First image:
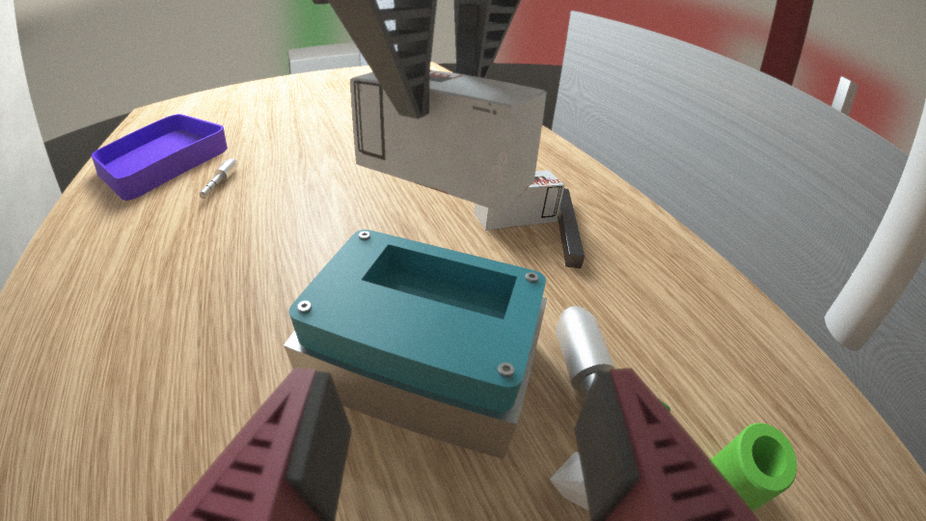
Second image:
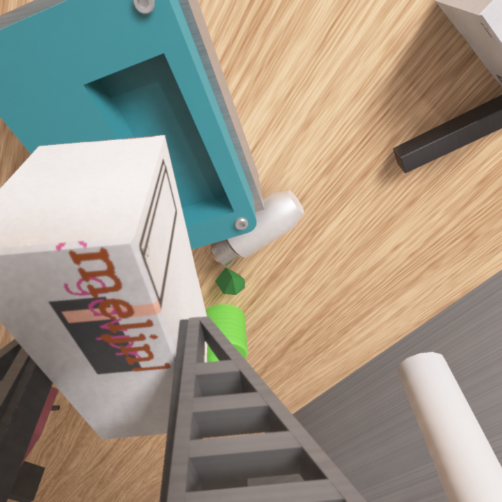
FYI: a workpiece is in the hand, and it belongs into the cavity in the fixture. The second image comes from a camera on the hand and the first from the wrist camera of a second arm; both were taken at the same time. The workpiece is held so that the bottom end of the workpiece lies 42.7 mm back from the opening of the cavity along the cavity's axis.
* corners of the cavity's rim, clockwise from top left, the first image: (388, 244), (517, 276), (503, 319), (360, 279)
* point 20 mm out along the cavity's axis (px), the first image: (442, 233)
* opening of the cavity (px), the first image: (440, 278)
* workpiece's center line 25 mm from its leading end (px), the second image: (116, 353)
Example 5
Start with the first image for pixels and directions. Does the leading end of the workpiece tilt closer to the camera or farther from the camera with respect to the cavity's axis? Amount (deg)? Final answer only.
closer, 1°
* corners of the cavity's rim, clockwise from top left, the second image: (83, 84), (164, 53), (234, 211), (173, 230)
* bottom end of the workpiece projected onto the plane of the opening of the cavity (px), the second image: (164, 157)
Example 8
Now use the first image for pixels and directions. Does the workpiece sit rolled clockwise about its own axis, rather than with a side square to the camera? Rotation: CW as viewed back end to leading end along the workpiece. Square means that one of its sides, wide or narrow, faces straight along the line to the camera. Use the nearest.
yes
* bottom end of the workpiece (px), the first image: (441, 172)
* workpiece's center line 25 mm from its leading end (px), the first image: (443, 91)
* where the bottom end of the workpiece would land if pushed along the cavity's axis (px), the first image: (436, 280)
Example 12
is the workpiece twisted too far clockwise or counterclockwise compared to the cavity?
clockwise
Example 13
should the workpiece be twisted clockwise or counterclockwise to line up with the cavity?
counterclockwise
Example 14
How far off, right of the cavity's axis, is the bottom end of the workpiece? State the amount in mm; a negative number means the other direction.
-1.2
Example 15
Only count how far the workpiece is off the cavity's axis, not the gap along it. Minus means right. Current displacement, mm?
1.2 mm
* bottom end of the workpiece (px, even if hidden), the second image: (142, 251)
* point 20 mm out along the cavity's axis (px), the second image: (162, 193)
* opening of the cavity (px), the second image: (169, 157)
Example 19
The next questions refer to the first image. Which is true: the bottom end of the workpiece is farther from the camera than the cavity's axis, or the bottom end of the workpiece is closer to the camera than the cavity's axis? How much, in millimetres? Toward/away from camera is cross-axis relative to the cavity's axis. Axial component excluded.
closer, 1.2 mm
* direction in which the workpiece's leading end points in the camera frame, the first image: [-0.04, 0.78, 0.62]
